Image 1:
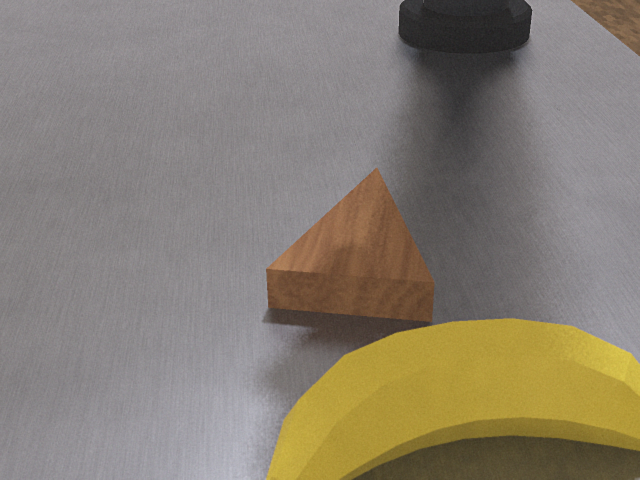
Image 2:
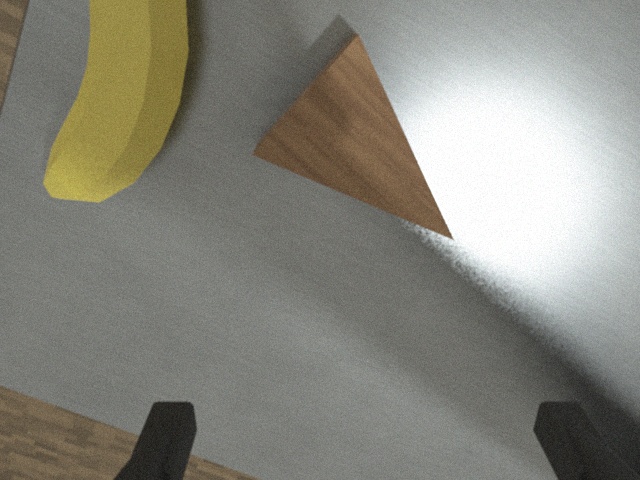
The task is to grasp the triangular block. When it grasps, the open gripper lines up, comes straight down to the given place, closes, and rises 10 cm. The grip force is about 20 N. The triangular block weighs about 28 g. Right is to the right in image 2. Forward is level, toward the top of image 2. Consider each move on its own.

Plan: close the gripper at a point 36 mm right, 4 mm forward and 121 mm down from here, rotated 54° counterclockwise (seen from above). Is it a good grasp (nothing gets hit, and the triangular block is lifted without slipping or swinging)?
Yes

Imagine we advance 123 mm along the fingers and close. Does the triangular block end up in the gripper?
No

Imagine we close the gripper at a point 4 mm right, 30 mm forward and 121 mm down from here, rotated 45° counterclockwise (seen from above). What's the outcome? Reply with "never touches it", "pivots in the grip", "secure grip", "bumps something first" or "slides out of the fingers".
secure grip

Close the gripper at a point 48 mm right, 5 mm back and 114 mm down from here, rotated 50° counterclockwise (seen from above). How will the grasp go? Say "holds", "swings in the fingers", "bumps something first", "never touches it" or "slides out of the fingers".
holds

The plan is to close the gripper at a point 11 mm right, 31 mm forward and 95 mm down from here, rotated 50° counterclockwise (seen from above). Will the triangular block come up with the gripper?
No.

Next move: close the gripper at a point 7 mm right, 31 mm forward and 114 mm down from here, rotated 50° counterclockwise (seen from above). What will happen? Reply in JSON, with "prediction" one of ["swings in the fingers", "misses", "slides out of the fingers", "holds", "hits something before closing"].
{"prediction": "holds"}
